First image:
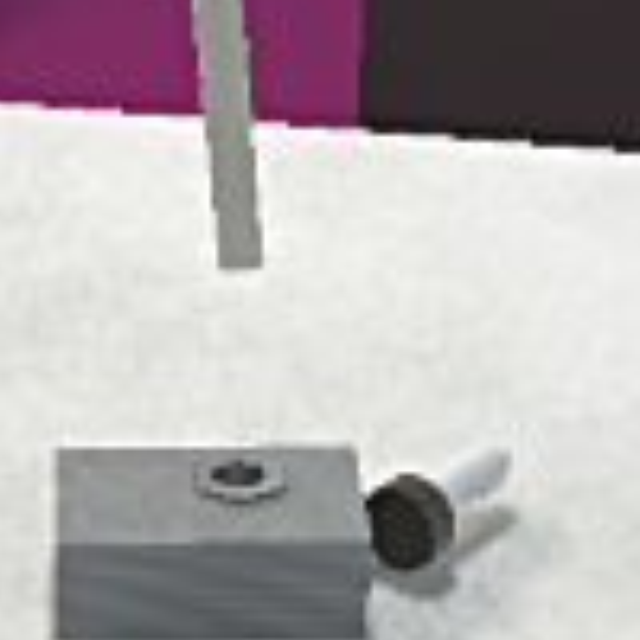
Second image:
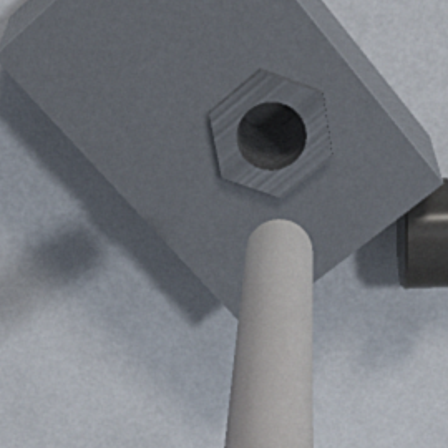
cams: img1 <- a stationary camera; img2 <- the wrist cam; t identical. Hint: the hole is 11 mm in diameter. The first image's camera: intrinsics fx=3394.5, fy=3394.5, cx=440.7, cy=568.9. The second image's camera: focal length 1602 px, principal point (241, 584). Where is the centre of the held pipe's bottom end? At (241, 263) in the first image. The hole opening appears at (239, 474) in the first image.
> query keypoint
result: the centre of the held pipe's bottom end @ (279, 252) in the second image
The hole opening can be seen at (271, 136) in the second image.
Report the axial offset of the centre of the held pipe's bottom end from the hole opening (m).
0.0448
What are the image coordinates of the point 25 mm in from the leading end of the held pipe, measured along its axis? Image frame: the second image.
(275, 319)
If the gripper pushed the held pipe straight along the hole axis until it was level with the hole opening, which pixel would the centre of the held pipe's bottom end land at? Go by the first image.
(238, 474)
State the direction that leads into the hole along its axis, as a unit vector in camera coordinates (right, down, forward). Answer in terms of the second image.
[0.00, -0.58, 0.82]
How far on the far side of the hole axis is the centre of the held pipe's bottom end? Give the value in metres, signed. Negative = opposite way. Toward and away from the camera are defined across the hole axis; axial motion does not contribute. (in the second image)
-0.0002
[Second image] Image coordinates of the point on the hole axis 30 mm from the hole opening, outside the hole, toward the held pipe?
(275, 210)
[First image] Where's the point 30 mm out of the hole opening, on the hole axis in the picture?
(241, 335)
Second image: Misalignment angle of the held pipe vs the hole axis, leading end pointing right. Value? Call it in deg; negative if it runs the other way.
2
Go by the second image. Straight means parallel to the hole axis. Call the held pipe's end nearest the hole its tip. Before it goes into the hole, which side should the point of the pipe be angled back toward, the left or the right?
It should be angled back toward the left.
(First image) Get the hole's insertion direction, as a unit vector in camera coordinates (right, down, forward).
[-0.04, 0.88, 0.48]
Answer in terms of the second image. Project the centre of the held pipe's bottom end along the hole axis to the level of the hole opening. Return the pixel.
(272, 135)
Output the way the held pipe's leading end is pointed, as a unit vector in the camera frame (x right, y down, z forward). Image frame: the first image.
[0.06, 0.88, 0.46]
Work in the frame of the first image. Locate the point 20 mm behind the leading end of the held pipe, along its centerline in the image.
(232, 165)
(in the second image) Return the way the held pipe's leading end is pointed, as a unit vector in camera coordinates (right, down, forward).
[0.04, -0.50, 0.87]
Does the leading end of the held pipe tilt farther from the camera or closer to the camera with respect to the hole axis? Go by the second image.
farther
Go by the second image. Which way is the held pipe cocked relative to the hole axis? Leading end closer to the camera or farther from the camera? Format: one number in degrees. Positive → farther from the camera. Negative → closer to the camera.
5
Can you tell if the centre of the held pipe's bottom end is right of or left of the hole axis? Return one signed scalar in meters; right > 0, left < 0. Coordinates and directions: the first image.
-0.0001
